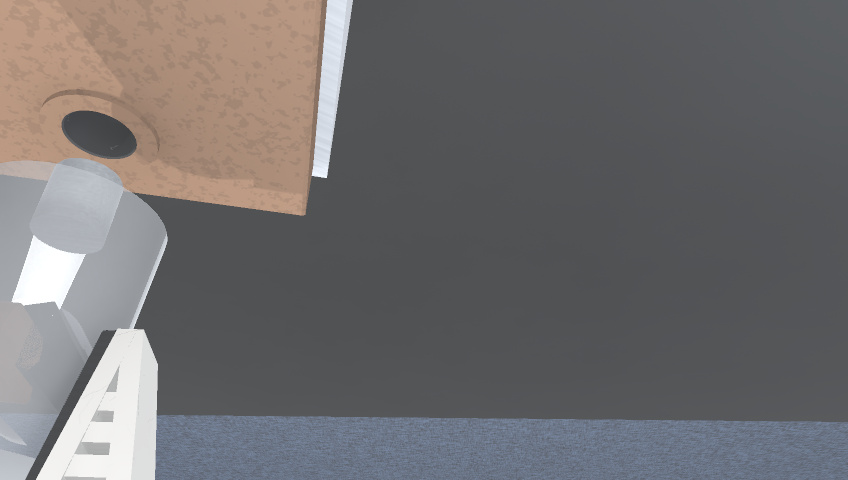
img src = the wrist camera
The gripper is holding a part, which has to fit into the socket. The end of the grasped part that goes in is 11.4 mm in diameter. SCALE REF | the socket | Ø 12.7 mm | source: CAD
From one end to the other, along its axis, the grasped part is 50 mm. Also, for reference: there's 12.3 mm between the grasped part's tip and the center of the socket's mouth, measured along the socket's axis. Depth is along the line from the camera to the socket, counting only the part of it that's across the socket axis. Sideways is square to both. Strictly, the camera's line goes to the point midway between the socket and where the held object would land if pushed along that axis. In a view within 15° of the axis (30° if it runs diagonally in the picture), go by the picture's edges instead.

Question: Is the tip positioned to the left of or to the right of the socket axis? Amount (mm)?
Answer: 1.1 mm right

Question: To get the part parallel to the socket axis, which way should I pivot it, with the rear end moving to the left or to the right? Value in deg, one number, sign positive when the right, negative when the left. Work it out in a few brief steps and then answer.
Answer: Tip at [89, 178]
30 mm back along its center line: [28, 332]
If it were straight, that would be at [28, 332]
The difference has a component of 0.1 px to the left
At about 7.46 px/mm, that's 0.1 / 7.46 = 0.0 mm
Its rear end leans asin(0.0 / 30) = 0° that way
=> 0

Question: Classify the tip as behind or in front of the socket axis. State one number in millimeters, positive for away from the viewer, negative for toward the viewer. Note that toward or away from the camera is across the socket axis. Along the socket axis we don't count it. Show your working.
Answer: Tip at [89, 178], socket at [99, 135]
Gap along the axis ≈ 12.3 mm
Pushed straight in, it lands at [110, 127]
Its miss has a component of 12.1 px toward the viewer
Scale that way ≈ 3.25 px/mm
Offset = 12.1 / 3.25 = 3.7 mm
=> -3.7

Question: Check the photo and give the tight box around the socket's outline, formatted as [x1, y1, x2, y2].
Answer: [63, 111, 135, 158]

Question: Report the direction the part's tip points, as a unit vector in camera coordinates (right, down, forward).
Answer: [0.03, -0.83, 0.56]
